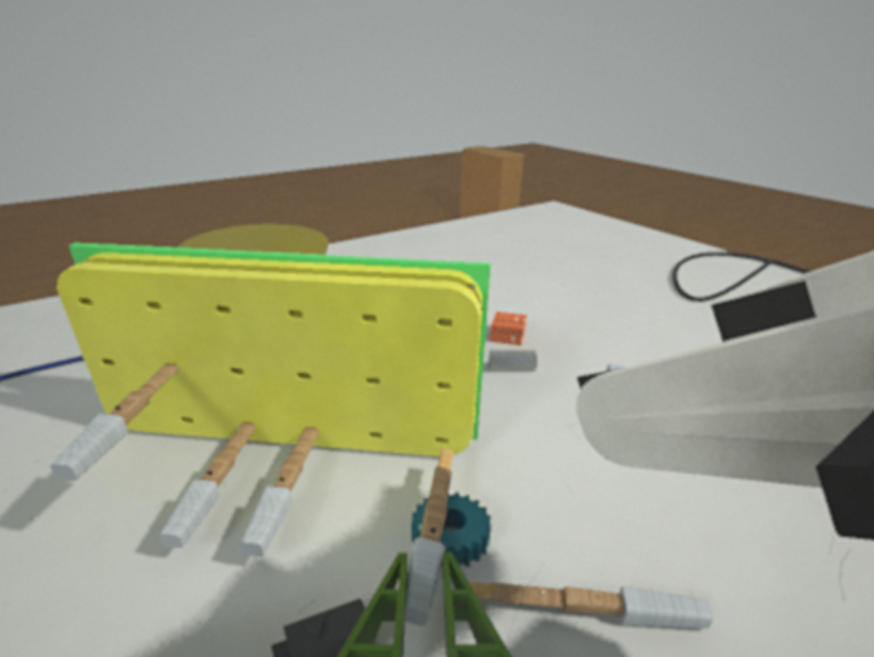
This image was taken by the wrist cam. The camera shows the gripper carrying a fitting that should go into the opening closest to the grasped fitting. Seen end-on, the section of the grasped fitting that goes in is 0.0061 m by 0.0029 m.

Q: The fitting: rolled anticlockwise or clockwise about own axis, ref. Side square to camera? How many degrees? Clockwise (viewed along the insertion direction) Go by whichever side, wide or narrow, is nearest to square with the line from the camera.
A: Can't tell exactly from this view: somewhere between 18.0 degrees clockwise and 24.0 degrees anticlockwise. A closer look or another angle would help.

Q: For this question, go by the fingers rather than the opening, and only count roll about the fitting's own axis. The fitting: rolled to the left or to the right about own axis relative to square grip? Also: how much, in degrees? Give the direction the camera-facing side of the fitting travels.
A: Hard to tell from this view: somewhere between 5.0 degrees right and 46.0 degrees right. I'd look again from closer, or from another side.

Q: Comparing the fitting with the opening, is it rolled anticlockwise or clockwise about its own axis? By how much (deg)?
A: Can't tell exactly from this view: somewhere between 25.0 degrees clockwise and 16.0 degrees anticlockwise. I'd look again from closer, or from another side.

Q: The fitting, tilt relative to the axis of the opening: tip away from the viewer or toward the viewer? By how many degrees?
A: 1.3 degrees away

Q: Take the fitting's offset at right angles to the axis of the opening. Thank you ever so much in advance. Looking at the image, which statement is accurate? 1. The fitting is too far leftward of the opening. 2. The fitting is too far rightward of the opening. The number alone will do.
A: 2

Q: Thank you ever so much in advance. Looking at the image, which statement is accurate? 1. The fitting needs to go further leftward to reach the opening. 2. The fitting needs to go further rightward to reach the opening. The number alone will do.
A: 1

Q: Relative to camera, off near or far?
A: Near

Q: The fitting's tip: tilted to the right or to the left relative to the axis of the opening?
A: right

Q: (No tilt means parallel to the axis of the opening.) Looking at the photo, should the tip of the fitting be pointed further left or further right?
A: It should be pointed further left.

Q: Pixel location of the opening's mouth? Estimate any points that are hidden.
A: (441, 441)

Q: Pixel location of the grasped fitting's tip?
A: (447, 451)

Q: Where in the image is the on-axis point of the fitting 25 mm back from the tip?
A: (440, 485)

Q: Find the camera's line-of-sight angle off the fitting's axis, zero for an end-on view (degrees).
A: 37.7

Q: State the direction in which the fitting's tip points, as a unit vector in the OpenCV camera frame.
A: [0.15, -0.53, 0.83]

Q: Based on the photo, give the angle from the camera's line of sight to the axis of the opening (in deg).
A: 38.0

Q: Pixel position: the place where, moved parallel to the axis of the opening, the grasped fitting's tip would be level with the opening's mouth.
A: (449, 437)

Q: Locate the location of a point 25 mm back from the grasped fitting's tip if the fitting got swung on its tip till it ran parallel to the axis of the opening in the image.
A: (442, 487)
